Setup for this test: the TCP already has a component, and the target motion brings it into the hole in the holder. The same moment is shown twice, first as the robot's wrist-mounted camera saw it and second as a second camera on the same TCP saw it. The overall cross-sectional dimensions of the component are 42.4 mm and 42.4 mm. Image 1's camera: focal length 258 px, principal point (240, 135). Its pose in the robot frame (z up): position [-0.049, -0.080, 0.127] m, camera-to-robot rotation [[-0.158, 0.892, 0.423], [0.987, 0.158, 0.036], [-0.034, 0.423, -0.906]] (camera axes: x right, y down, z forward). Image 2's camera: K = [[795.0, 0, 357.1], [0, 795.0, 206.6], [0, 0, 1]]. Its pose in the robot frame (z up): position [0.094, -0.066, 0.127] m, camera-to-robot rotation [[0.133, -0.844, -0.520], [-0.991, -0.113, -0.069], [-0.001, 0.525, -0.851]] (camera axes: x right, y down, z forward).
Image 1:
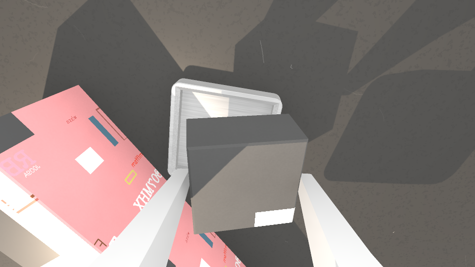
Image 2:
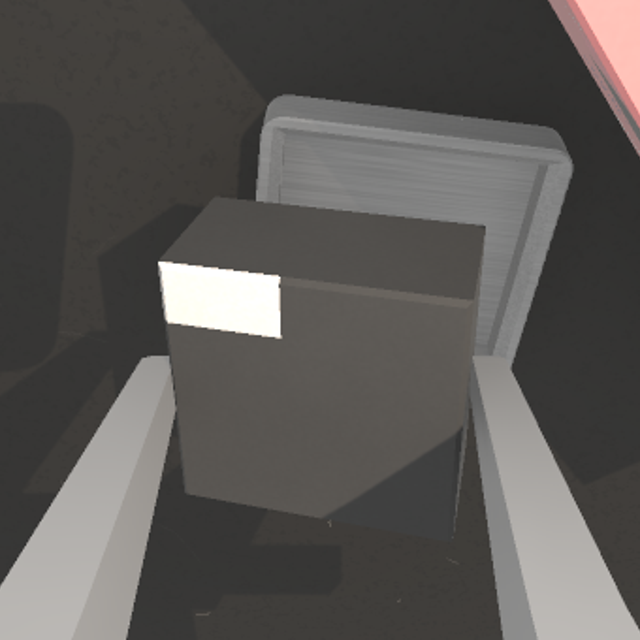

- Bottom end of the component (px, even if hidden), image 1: (237, 157)
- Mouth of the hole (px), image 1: (221, 141)
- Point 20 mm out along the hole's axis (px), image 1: (216, 161)
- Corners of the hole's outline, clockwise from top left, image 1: (179, 90), (274, 106), (256, 184), (174, 171)
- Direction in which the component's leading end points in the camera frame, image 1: [-0.18, -0.50, 0.85]
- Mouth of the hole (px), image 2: (397, 264)
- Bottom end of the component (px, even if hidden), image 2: (346, 323)
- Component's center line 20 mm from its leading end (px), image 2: (315, 401)
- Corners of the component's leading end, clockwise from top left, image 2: (221, 199), (480, 227), (462, 437), (236, 402)
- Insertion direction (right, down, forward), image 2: [0.00, -0.52, 0.85]
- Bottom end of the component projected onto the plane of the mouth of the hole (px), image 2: (347, 265)
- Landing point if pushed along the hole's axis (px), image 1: (238, 141)
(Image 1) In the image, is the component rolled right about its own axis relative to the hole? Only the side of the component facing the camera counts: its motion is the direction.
No
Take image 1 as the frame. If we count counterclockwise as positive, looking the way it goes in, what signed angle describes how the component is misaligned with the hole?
7.6°
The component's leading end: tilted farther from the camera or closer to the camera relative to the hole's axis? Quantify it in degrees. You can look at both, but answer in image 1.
Closer, 3.8 degrees
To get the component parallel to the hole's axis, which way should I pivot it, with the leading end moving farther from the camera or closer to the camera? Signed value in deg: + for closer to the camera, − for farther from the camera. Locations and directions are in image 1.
-3.8
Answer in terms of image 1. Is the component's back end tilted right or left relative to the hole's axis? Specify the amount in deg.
Right, 12.9 degrees
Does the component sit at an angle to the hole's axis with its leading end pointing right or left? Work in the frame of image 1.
Left
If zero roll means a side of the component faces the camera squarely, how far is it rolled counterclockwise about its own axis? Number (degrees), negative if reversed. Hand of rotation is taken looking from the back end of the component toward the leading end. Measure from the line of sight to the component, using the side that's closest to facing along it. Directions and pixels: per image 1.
-14.9
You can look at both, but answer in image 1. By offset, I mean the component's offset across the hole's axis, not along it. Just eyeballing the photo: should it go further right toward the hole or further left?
It should go further left.
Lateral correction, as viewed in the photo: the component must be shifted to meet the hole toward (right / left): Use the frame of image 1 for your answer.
Left
